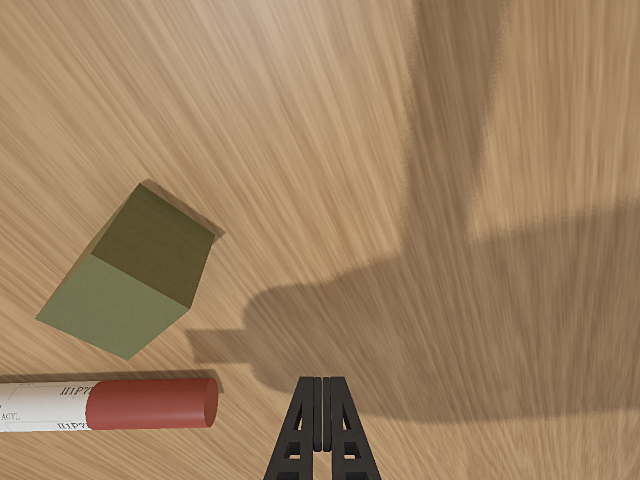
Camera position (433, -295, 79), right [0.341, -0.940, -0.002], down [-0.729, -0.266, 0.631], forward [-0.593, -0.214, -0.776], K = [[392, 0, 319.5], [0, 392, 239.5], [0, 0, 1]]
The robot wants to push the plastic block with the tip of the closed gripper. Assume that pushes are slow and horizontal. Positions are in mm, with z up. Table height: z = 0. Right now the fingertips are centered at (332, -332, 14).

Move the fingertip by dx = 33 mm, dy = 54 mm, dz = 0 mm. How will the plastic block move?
It slides, and turns counterclockwise by about 30° (seen from above).

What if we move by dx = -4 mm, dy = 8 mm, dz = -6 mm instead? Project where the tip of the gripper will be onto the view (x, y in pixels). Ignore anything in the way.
(295, 365)

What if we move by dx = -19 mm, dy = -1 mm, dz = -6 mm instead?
(305, 394)

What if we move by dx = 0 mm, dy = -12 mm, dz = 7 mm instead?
(361, 412)
